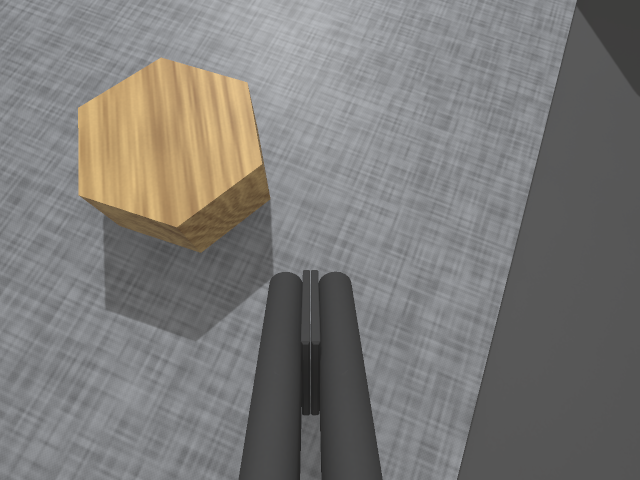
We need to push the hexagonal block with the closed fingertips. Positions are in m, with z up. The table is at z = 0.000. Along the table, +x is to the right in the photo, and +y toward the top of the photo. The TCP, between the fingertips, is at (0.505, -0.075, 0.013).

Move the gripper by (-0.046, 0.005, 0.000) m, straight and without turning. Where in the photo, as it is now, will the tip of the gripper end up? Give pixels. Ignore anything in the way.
(134, 284)

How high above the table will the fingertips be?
0.013 m

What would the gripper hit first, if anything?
Nothing

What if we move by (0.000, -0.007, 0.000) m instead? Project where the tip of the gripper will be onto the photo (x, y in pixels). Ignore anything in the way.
(310, 331)
